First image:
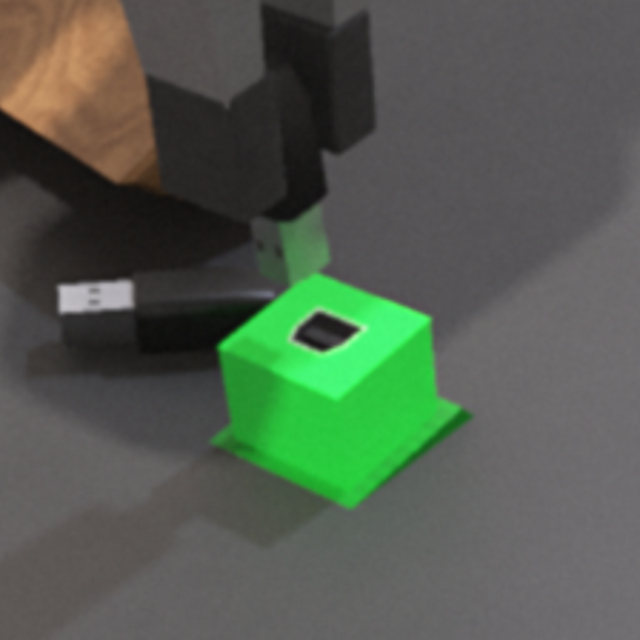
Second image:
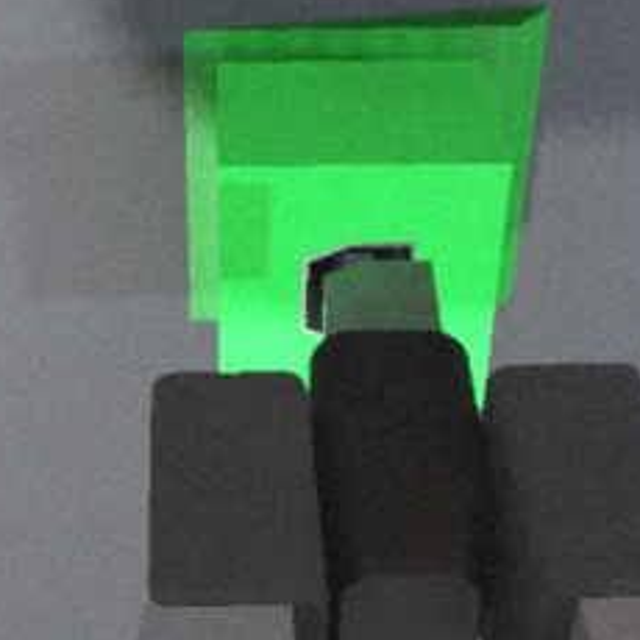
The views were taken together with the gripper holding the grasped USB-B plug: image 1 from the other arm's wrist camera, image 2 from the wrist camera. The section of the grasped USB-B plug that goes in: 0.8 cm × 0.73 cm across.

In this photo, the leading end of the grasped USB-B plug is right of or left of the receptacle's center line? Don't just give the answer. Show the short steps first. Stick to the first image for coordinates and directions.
Tip at (292, 268), receptacle at (324, 333)
Gap along the axis ≈ 9.3 mm
Pushed straight in, it lands at (299, 320)
Its miss has a component of 22.8 px left
Scale that way ≈ 6.94 px/mm
Offset = 22.8 / 6.94 = 3.3 mm
Answer: Left
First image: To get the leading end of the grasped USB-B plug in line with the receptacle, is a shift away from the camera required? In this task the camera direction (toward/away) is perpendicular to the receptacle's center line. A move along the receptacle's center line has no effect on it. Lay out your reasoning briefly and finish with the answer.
The first image: tip at (292, 268), receptacle at (324, 333)
The second image: tip at (375, 308), receptacle at (357, 294)
Let g be the gap along the axis, d the offset away from the first image's camera, and s the offset to the right in the first image
s ≈ -3.3 mm
In the first image it looks 9.6 mm out along the axis: 0.8 g + 0.6 d = 9.6
In the second image it looks 1.1 mm out along the axis: 0.55 g - 0.48 d + 0.68 s = 1.1
Solving: g = 9.3 mm, d = 3.6 mm
Answer: No
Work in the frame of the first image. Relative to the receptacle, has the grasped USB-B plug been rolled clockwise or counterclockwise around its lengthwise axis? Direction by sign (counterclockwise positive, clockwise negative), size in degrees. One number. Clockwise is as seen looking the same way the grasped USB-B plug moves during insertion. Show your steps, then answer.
Across its tip, its midline runs from (276, 282) to (308, 255)
Matched to the receptacle, that would run from (276, 282) to (308, 255)
So it's rolled about 0°
Answer: 0
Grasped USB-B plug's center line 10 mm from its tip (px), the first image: (281, 210)
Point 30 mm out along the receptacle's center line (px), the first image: (301, 155)
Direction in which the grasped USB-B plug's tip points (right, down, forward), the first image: [0.13, 0.75, 0.65]
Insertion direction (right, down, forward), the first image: [0.09, 0.75, 0.65]
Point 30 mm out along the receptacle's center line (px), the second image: (390, 557)
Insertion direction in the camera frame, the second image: [0.00, -0.67, 0.74]
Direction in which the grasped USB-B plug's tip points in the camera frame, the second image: [0.03, -0.65, 0.76]
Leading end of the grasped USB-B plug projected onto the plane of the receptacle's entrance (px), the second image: (365, 238)
